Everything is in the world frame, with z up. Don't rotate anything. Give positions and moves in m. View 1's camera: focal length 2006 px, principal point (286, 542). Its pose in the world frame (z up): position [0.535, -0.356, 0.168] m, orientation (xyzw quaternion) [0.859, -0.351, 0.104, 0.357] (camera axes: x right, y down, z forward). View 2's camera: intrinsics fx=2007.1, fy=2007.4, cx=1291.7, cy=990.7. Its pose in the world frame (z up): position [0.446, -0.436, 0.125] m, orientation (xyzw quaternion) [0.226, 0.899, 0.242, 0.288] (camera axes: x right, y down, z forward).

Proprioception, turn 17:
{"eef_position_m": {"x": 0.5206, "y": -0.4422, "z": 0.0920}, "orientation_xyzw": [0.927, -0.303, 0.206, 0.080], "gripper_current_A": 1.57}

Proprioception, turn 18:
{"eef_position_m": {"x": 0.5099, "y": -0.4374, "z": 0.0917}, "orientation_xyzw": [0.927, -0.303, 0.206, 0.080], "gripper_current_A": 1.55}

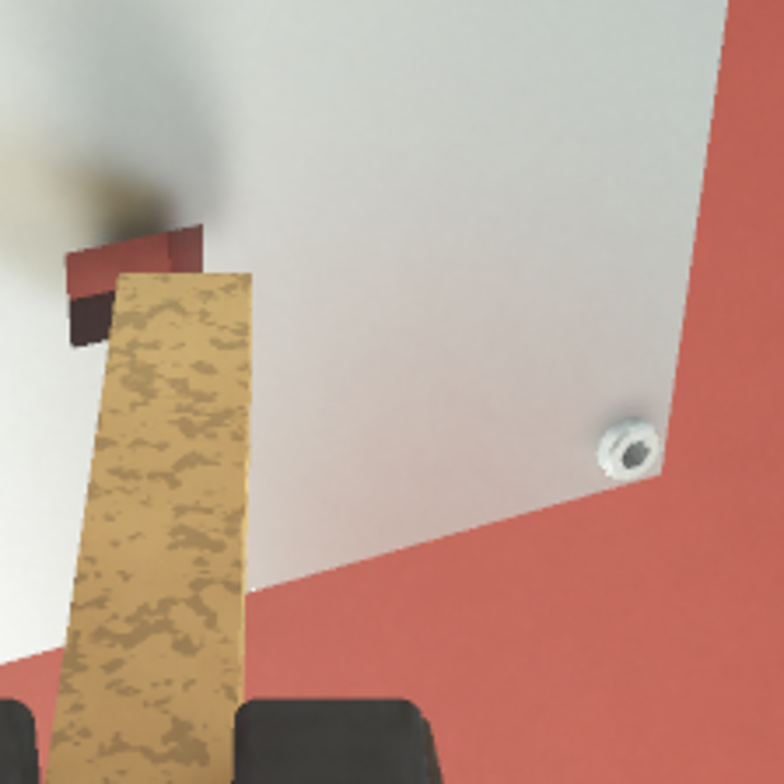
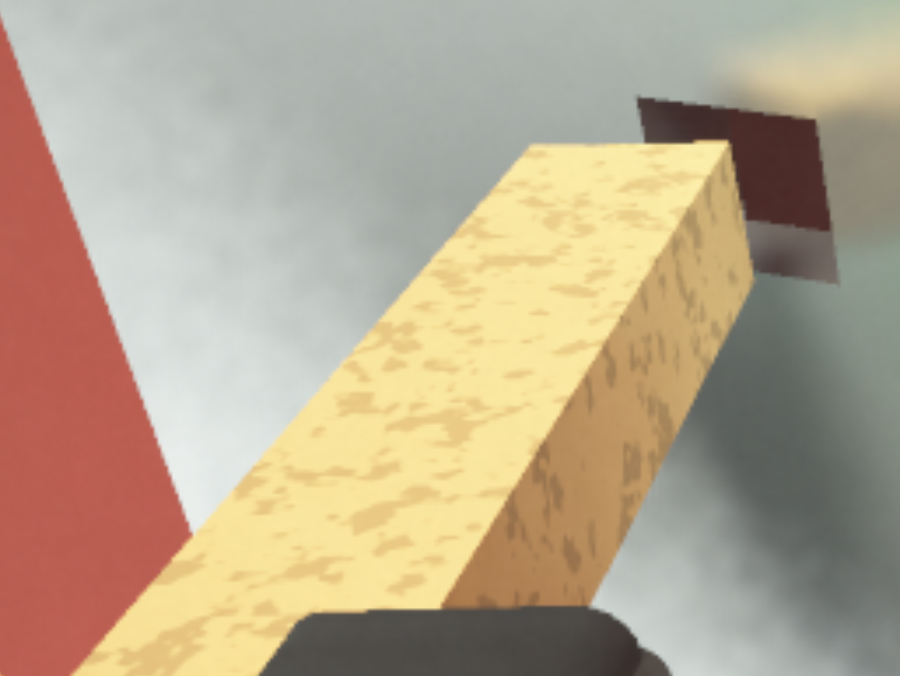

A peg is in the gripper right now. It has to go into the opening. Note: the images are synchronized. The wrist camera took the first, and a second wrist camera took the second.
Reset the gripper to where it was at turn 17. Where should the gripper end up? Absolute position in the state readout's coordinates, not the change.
{"x": 0.5206, "y": -0.4422, "z": 0.0920}

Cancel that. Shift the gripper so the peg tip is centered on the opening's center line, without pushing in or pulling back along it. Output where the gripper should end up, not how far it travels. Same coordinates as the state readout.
{"x": 0.5082, "y": -0.4361, "z": 0.0917}

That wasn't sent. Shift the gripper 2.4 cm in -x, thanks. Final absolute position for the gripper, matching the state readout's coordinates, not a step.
{"x": 0.4859, "y": -0.4374, "z": 0.0917}

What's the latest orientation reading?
[0.927, -0.303, 0.206, 0.080]
